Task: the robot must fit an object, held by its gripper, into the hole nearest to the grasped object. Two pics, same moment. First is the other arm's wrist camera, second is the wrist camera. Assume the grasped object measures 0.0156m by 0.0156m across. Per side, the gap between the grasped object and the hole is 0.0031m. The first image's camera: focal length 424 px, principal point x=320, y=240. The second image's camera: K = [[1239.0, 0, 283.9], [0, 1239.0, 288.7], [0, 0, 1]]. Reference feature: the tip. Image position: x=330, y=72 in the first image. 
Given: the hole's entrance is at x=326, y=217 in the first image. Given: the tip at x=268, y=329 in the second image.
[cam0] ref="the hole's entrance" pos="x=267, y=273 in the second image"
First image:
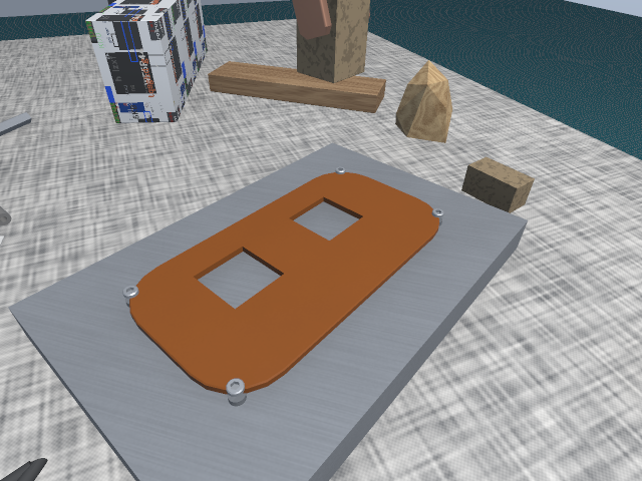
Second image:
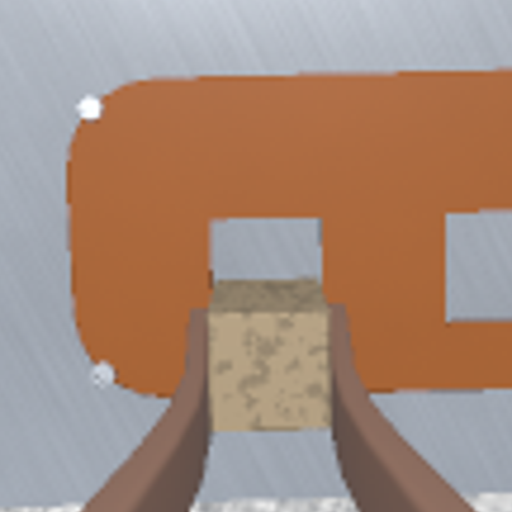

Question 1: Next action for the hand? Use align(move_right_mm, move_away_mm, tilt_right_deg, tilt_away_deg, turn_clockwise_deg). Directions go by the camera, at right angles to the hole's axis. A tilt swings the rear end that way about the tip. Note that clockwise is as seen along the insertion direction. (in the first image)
align(0.0, 0.0, 0, 0, 0)
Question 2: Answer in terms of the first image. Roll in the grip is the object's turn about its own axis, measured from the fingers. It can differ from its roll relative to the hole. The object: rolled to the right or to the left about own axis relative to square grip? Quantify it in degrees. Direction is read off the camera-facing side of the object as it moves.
0 deg
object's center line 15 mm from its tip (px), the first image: x=332, y=21
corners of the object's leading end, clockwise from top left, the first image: x=297, y=72, x=328, y=62, x=364, y=72, x=334, y=83
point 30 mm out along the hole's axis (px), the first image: x=328, y=150
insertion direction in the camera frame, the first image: [-0.02, 0.78, 0.63]
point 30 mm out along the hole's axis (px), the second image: x=267, y=298
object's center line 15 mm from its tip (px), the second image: x=269, y=350
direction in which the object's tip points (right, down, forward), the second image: [-0.02, -0.16, 0.99]
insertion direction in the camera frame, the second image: [-0.02, -0.16, 0.99]
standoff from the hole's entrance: 58 mm
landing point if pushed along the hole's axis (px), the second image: x=267, y=273
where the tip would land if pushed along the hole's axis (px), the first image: x=326, y=217
